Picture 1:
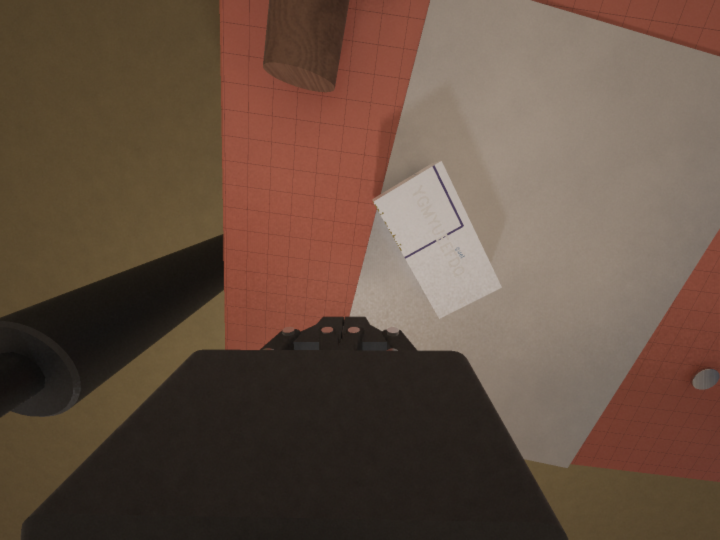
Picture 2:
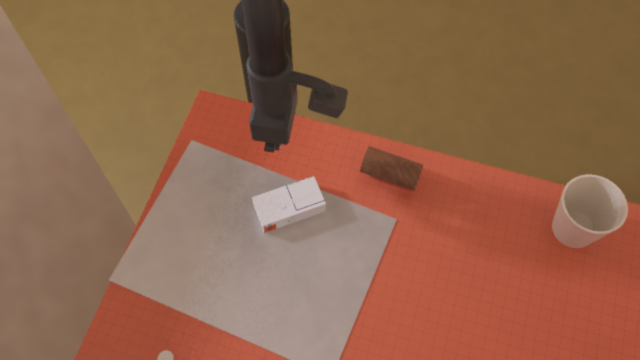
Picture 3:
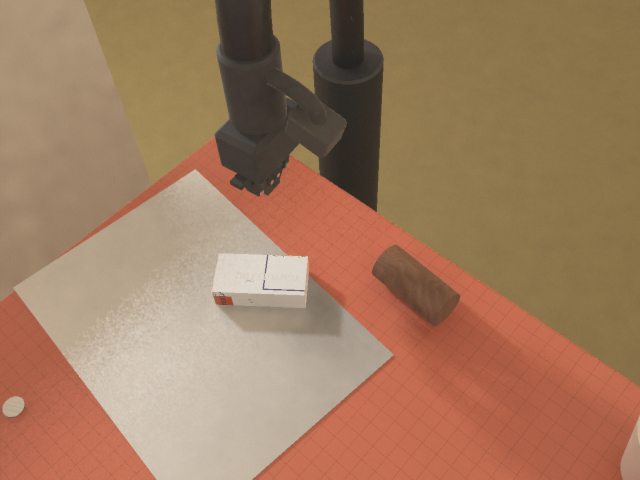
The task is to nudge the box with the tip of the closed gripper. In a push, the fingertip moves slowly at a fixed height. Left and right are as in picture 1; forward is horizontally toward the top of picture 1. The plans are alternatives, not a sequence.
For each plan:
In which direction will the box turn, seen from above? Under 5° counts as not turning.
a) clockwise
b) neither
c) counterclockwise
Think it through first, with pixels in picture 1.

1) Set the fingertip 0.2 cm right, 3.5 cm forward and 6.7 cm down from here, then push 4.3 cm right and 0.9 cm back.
Center of mass: (435, 242)
Path: (353, 227) to (419, 241)
The line of the push goes through the center of mass.
The fingertip meets that side 42° from head-on, so it slides along it, and the force ends up left of the center of mass.
That turns it clockwise.
Answer: a

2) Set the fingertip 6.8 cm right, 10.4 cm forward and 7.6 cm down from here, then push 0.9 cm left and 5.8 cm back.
Center of mass: (435, 242)
Path: (465, 109) to (442, 208)
Looking along the push, its line passes 0.1 cm right of the center of mass.
The fingertip meets that side 51° from head-on, so it slides along it, and the force ends up right of the center of mass.
That turns it counterclockwise.
Answer: c

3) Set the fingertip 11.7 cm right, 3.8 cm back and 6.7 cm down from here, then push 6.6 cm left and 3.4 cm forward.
Center of mass: (435, 242)
Path: (516, 330) to (426, 285)
Looking along the push, its line passes 2.7 cm left of the center of mass.
Pushing on the left turns it clockwise.
Answer: a
